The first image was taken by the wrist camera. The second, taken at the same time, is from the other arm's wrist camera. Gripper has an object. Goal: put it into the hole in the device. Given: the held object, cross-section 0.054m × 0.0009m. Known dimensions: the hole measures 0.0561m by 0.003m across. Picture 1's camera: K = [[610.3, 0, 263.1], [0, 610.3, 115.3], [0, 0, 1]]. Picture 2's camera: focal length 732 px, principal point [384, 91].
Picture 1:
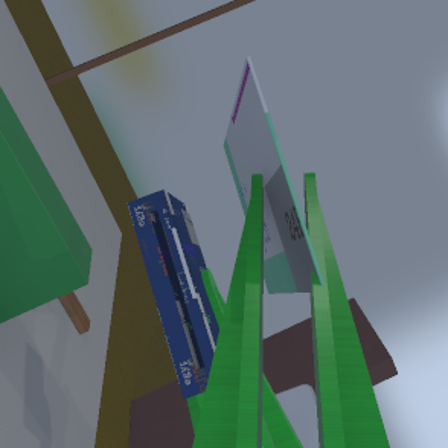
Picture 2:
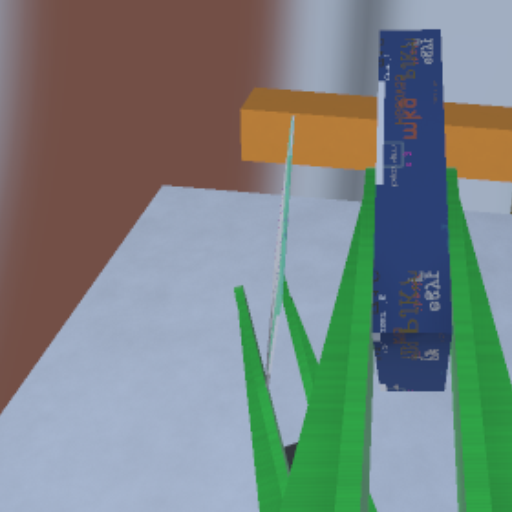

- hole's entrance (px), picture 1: [176, 286]
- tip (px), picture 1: [246, 217]
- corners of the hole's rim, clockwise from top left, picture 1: [149, 212], [157, 209], [204, 367], [196, 370]
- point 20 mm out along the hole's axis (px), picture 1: [161, 285]
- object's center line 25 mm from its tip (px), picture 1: [254, 207]
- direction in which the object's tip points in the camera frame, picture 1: [-0.12, 0.28, 0.95]
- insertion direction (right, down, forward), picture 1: [0.09, 0.29, 0.95]
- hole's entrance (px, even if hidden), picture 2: [406, 242]
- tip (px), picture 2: [287, 196]
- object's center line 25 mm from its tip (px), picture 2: [281, 242]
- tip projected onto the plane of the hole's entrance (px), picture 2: [286, 192]
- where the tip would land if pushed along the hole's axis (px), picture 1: [247, 218]
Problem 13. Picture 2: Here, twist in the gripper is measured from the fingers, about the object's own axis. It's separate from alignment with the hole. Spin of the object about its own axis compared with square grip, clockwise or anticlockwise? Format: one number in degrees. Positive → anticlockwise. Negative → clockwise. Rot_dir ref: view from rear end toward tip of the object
17
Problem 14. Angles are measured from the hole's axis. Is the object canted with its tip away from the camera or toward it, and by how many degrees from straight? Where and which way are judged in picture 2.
Tip away from the camera, 2°
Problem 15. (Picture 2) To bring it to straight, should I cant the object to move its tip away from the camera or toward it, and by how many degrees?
Tip toward the camera, 2°
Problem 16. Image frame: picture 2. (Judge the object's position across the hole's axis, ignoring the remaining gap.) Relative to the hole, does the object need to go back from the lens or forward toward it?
Forward toward the lens, 19.7 mm.
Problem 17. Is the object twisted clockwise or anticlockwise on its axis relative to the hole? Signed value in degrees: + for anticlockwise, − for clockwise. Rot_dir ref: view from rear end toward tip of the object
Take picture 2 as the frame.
-2
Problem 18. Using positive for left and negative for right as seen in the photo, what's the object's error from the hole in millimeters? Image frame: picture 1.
-24.7 mm
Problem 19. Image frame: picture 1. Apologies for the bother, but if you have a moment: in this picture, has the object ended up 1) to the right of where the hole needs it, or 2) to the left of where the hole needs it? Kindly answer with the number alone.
1
